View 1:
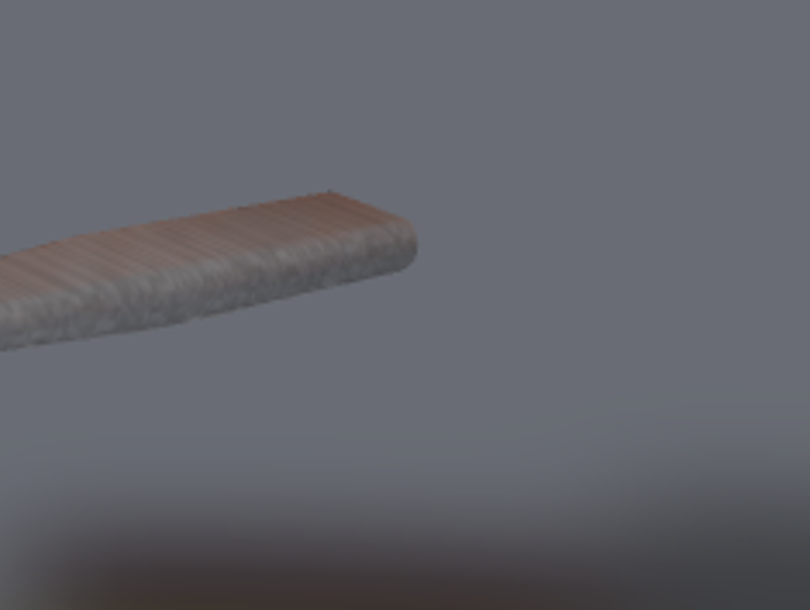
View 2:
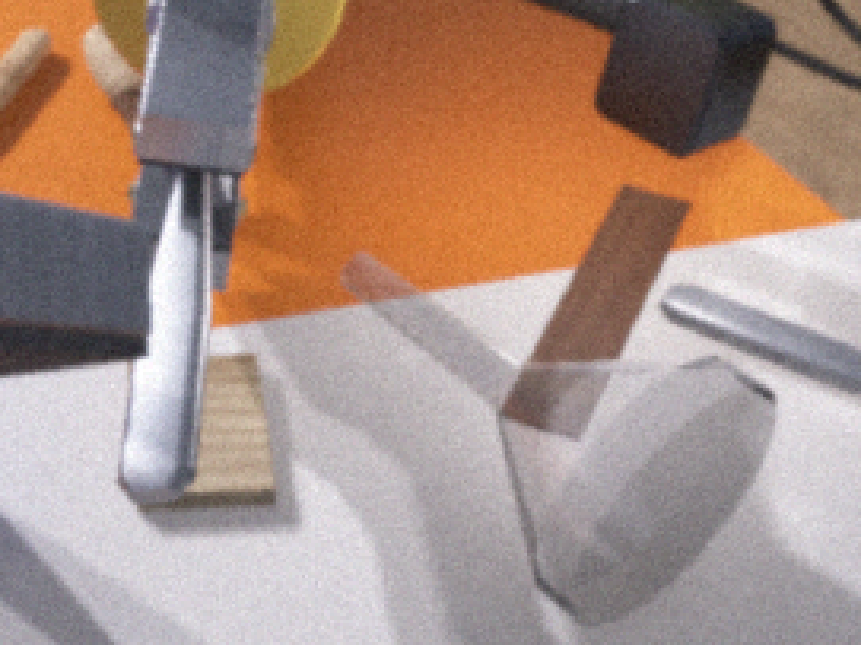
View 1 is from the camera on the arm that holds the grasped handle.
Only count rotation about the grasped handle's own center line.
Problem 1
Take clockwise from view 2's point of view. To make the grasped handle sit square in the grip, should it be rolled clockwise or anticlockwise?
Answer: Clockwise
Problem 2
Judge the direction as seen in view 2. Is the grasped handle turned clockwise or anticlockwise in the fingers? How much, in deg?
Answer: 22° anticlockwise
